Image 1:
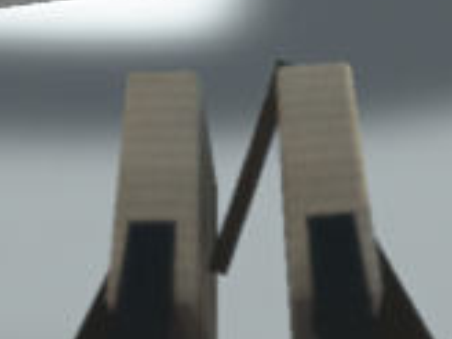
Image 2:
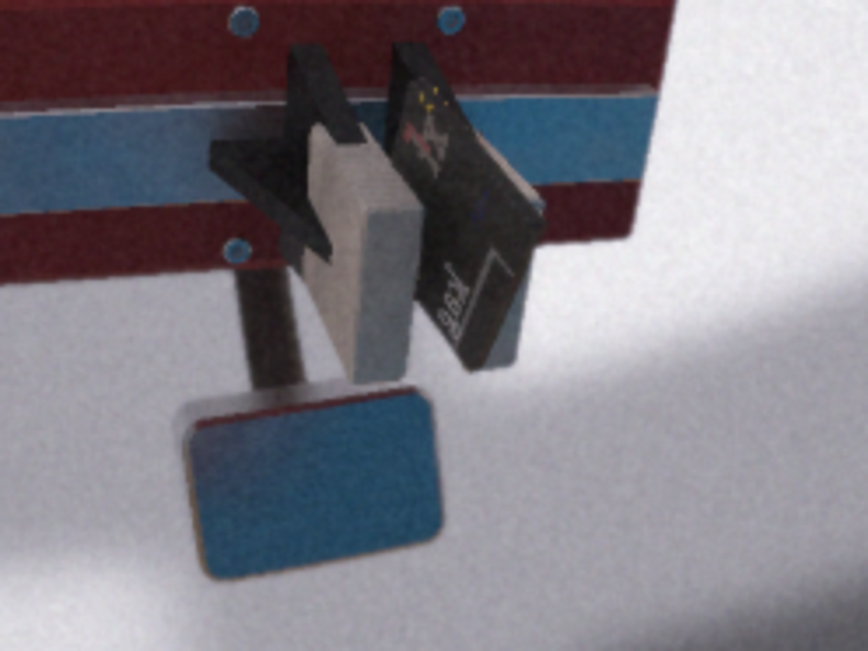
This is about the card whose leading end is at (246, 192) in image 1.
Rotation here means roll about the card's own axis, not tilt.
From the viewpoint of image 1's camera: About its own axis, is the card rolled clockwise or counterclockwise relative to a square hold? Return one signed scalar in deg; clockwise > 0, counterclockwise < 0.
+20

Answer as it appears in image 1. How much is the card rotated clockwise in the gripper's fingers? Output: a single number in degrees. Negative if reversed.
+20

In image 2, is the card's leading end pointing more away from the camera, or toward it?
toward
